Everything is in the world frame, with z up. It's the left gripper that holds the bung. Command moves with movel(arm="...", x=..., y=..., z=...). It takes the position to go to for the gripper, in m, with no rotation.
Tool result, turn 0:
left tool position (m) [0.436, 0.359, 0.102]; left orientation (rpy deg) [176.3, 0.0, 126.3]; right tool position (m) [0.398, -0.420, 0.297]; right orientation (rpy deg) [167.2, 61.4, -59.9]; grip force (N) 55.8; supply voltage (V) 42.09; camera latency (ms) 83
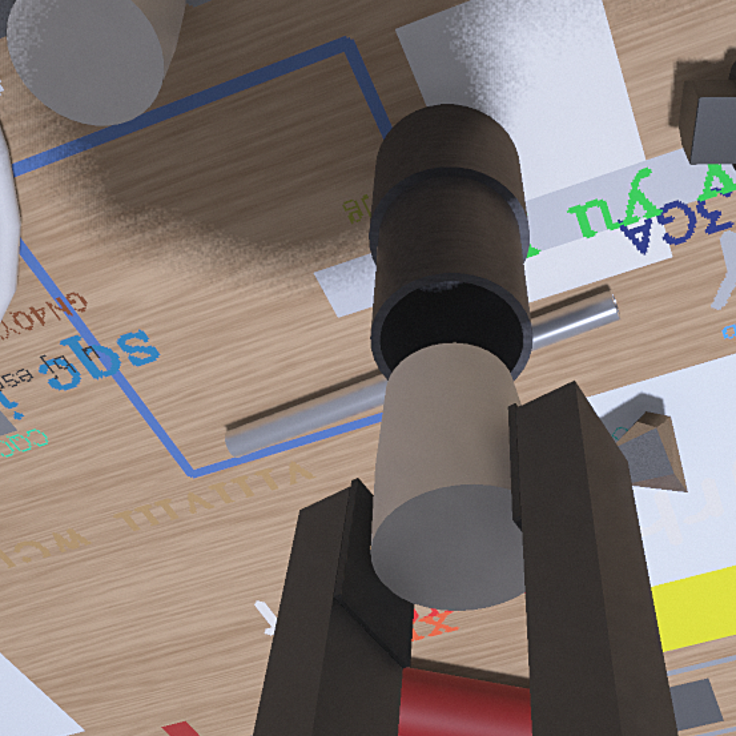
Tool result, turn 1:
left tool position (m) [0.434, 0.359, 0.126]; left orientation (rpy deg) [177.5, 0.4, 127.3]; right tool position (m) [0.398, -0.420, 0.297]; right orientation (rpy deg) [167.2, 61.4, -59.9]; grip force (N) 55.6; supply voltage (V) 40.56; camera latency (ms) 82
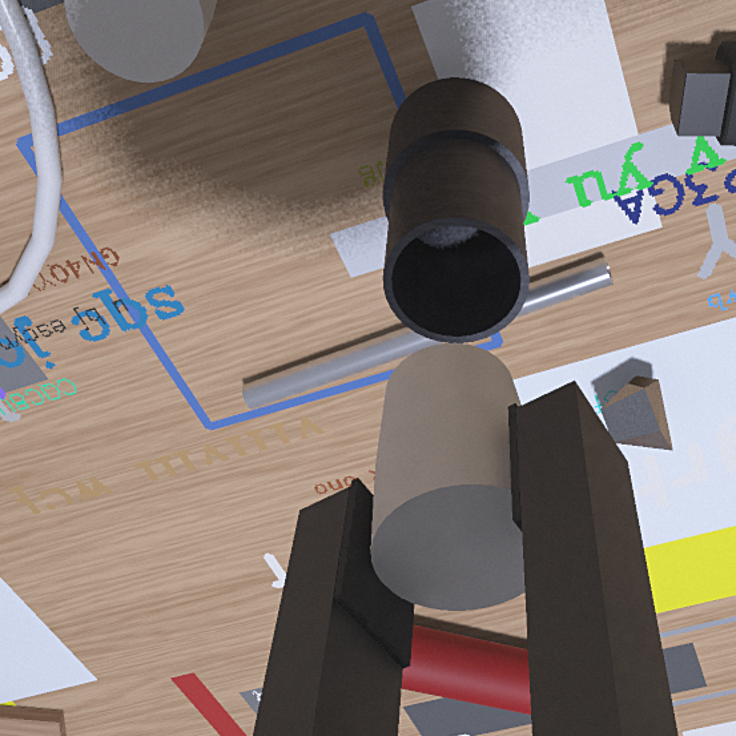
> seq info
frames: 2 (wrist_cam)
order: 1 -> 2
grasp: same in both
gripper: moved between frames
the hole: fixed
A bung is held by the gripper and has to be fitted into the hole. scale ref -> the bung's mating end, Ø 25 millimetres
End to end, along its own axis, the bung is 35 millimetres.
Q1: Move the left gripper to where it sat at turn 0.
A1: movel(arm="left", x=0.436, y=0.359, z=0.102)
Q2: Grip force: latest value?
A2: 55.6 N
